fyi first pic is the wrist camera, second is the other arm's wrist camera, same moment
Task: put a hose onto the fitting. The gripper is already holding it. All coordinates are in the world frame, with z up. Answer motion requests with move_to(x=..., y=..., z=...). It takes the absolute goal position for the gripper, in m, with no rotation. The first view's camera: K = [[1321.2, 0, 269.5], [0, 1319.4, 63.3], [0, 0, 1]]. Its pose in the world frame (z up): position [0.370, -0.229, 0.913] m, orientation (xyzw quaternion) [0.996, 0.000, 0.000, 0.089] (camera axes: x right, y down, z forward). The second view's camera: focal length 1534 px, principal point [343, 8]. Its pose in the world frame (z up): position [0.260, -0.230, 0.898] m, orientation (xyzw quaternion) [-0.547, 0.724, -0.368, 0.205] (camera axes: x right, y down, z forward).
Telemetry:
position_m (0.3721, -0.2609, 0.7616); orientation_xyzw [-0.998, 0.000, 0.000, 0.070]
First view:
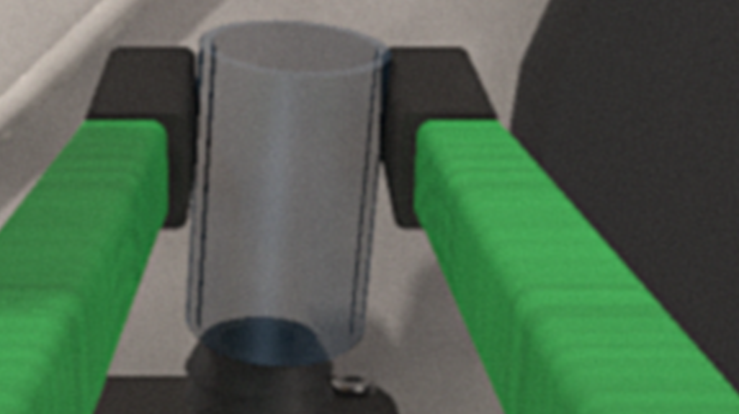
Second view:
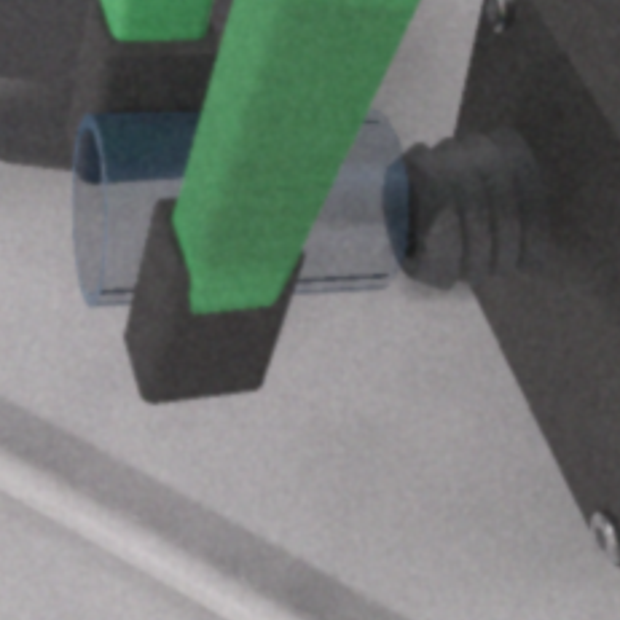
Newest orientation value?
[-0.998, 0.000, 0.000, 0.070]
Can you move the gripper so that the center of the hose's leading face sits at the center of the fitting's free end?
move_to(x=0.3702, y=-0.2640, z=0.7590)
